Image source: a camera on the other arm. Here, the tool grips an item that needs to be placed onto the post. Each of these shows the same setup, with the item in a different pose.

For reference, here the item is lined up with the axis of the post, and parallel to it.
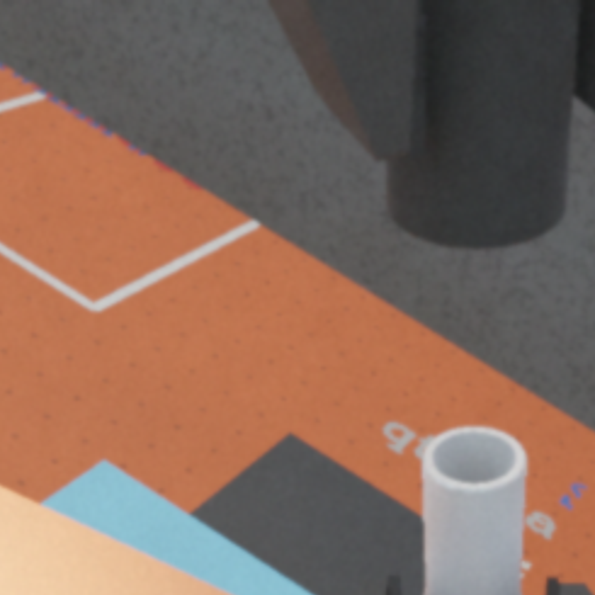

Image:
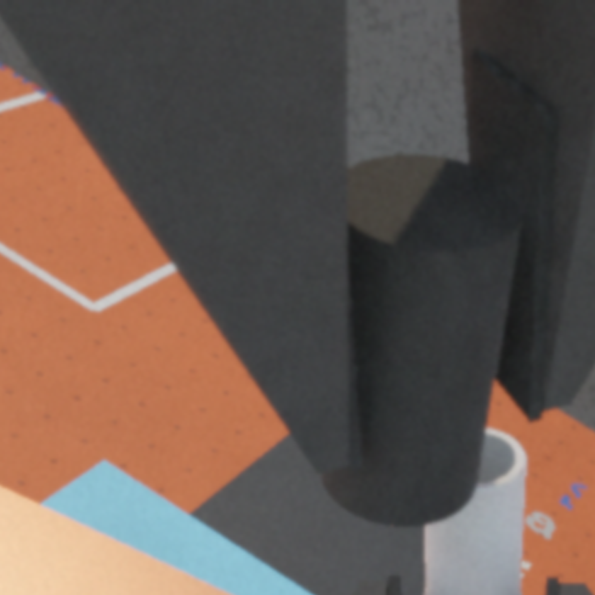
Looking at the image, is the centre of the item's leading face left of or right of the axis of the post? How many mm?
left, 7.8 mm
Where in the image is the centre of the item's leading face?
(399, 474)

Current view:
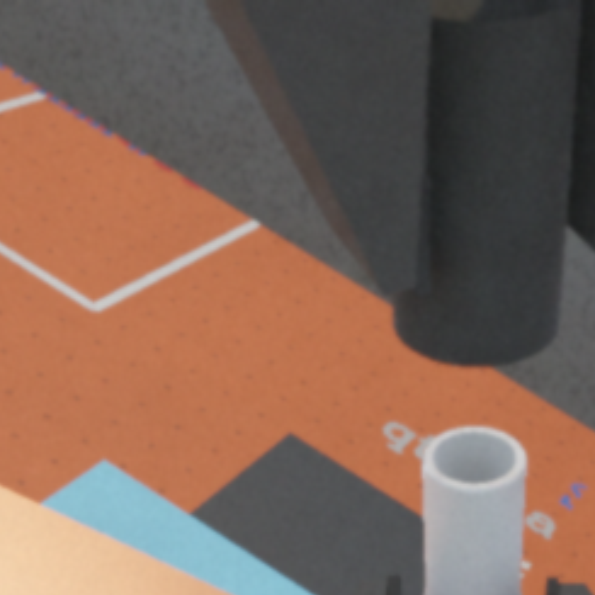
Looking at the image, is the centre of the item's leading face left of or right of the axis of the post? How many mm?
right, 0.1 mm
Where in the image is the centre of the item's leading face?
(476, 322)

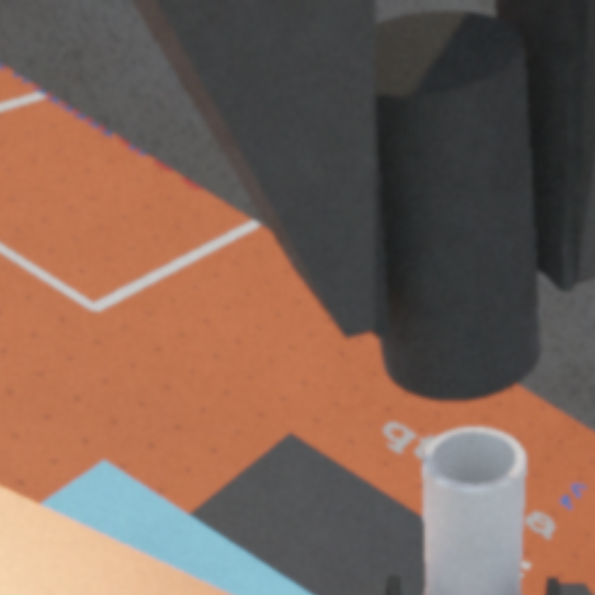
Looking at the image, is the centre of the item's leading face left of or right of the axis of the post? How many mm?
left, 1.3 mm
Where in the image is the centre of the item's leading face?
(462, 353)

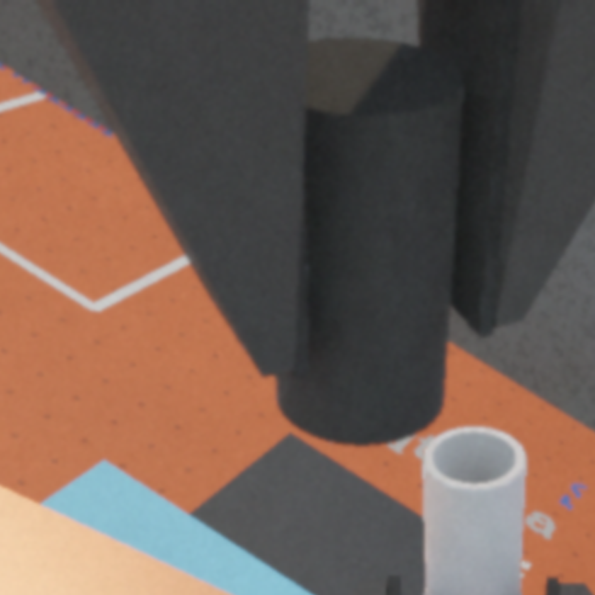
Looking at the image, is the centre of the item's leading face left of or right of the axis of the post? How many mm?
left, 11.1 mm
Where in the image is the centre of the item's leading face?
(360, 397)

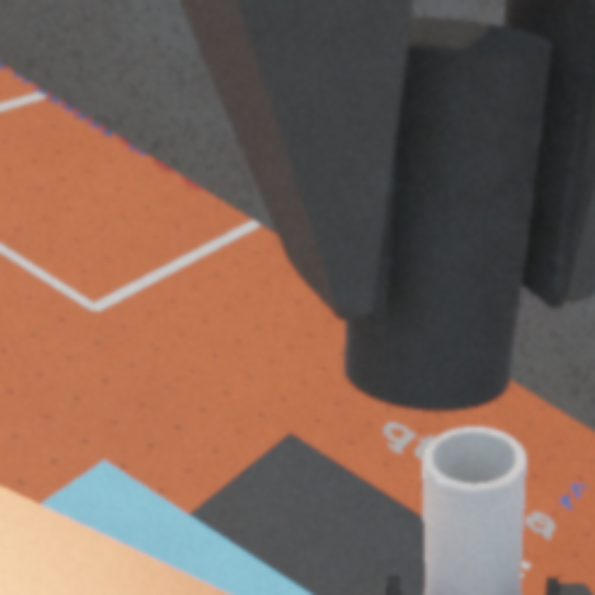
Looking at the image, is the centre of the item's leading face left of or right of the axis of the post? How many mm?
left, 4.7 mm
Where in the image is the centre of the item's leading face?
(426, 376)

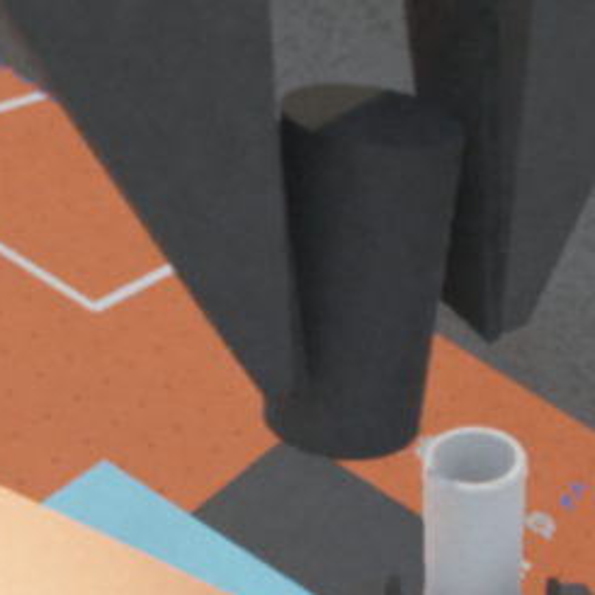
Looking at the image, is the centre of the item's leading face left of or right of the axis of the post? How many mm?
left, 13.5 mm
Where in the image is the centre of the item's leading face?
(341, 419)

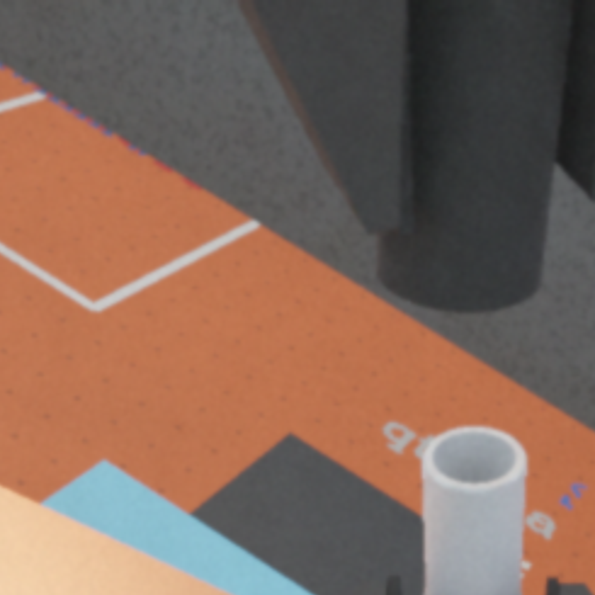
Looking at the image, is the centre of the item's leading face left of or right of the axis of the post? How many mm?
left, 1.6 mm
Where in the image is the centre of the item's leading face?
(459, 275)
